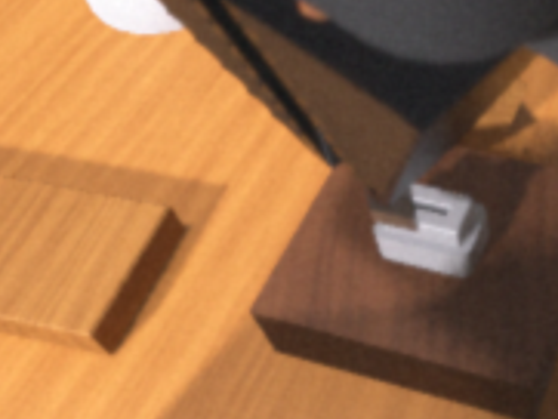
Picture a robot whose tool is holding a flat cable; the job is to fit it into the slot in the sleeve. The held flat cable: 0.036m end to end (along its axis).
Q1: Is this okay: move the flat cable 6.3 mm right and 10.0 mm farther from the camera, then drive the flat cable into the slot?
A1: No. Swing the flat cable's tail end 3° farther from the camera, pivoting on its tip. Twist it 2° clockwise, as seen from its tail end. Then make that move, and guide it straight in.
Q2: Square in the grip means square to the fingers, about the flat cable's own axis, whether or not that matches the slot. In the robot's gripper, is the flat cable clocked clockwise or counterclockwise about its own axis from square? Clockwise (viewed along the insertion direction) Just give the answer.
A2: counterclockwise
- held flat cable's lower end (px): (396, 224)
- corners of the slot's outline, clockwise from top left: (407, 196), (449, 206), (446, 214), (403, 204)
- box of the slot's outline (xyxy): [403, 196, 449, 214]
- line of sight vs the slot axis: 38°
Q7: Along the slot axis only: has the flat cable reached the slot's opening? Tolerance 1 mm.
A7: no
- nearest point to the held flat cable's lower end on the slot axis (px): (419, 174)
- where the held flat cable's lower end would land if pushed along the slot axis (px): (405, 254)
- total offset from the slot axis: 11.9 mm
